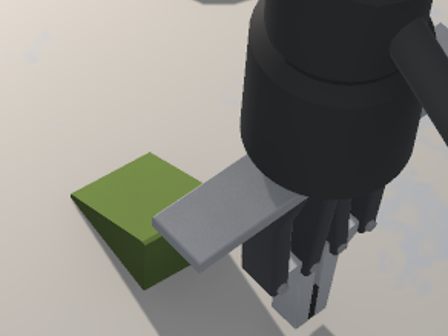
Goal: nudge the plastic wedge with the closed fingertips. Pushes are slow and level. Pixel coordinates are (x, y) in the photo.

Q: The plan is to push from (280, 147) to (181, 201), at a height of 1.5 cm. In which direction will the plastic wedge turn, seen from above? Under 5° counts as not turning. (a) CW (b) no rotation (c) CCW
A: b
